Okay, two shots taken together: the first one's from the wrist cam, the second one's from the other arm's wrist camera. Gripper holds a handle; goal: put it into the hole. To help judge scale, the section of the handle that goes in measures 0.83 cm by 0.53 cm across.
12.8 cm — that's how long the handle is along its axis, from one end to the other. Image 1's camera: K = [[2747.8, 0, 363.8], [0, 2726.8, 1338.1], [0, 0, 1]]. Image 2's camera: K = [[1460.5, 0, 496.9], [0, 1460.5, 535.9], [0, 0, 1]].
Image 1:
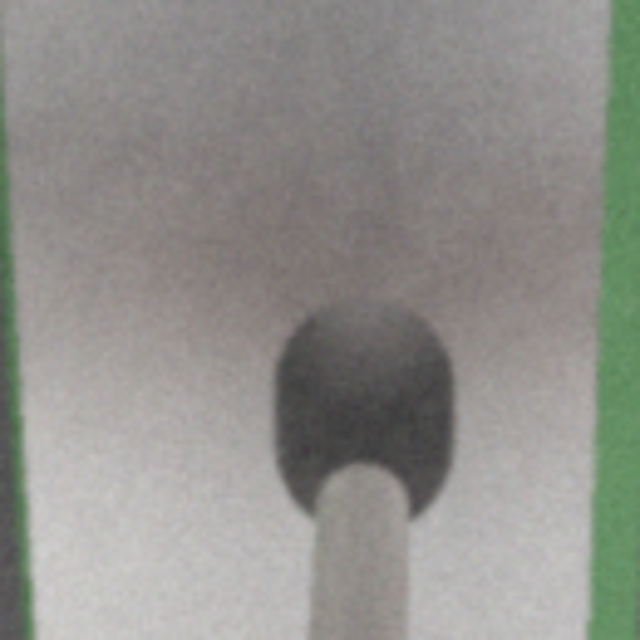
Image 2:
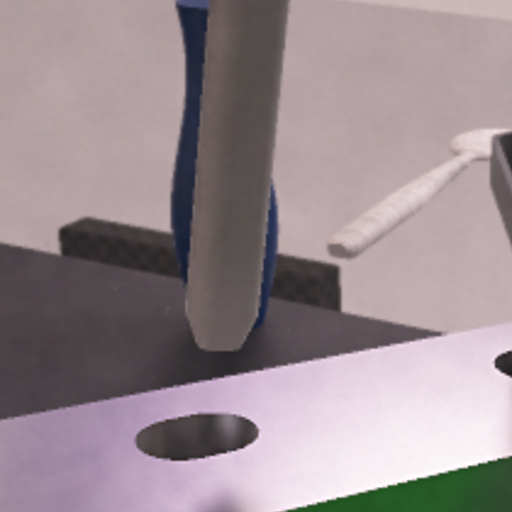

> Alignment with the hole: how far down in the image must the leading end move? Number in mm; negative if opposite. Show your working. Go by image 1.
Leading end at (363, 510), hole at (364, 419)
Gap along the axis ≈ 10.5 mm
Pushed straight in, it lands at (364, 473)
Its miss has a component of 54.0 px down in the image
Scale that way ≈ 16.39 px/mm
Offset = 54.0 / 16.39 = 3.3 mm
Final answer: -3.3

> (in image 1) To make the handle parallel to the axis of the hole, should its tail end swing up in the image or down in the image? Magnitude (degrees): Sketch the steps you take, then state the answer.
Leading end at (363, 510)
10 mm back along its center line: (361, 574)
If it were straight, that would be at (361, 549)
The difference has a component of 26.0 px down in the image
At about 17.8 px/mm, that's 26.0 / 17.8 = 1.5 mm
Its tail end leans asin(1.5 / 10) = 9° that way, so its leading end points up in the image
Final answer: Up, 9 deg

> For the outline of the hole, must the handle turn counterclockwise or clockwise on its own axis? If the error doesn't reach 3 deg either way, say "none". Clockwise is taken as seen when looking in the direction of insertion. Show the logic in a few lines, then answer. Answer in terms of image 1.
Across its leading end, its midline runs from (336, 510) to (390, 510)
Matched to the hole, that would run from (336, 510) to (390, 510)
So it's rolled about 0°
Final answer: none
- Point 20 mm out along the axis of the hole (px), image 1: (361, 487)
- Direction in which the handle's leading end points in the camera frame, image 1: [0.01, -0.61, 0.79]
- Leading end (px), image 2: (219, 346)
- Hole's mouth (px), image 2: (197, 435)
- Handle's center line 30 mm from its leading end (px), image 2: (243, 75)
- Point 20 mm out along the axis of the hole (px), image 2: (186, 270)
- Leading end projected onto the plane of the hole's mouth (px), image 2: (224, 430)
